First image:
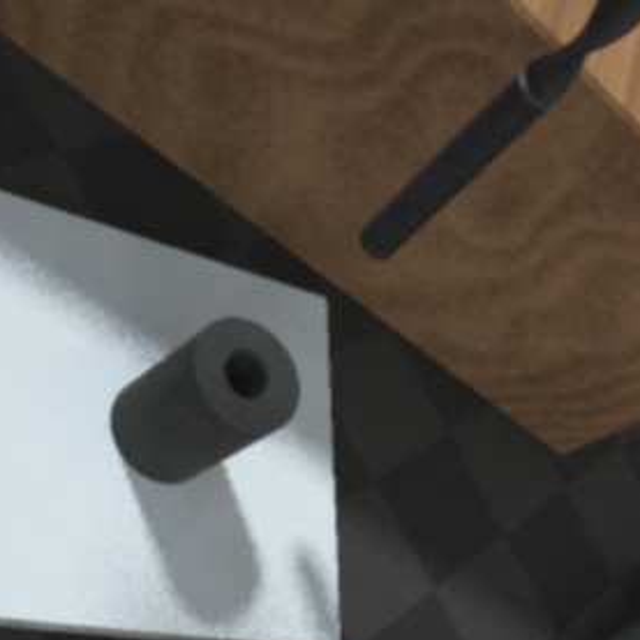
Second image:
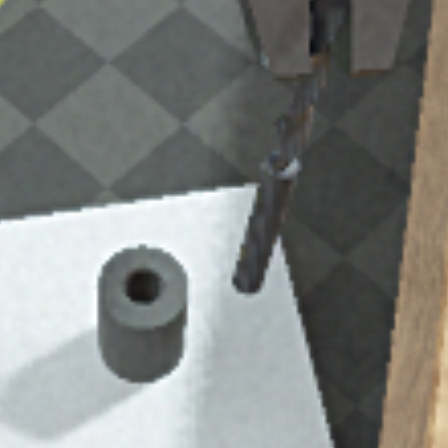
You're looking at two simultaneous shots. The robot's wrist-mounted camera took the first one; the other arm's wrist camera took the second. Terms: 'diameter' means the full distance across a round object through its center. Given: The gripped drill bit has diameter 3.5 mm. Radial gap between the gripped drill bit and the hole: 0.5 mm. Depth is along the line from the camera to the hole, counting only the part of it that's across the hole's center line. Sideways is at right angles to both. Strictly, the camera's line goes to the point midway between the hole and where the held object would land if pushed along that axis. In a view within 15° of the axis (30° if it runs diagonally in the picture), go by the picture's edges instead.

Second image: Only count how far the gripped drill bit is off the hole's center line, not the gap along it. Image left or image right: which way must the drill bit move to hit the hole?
Image left
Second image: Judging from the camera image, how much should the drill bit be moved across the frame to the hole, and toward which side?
12 mm toward the left
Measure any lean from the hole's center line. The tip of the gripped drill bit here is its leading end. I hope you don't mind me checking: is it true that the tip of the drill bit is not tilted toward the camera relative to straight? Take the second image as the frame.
No
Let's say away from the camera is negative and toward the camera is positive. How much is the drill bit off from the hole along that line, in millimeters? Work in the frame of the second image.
+4 mm
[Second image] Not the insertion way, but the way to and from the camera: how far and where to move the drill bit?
4 mm farther from the camera
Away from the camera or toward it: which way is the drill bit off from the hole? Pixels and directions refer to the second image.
toward
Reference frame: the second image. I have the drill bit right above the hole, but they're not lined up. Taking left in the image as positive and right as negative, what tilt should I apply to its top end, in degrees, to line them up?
5°
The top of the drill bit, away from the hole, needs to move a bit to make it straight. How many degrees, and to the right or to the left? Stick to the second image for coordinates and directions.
5° to the left
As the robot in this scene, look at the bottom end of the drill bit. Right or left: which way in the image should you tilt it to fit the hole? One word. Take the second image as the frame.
right
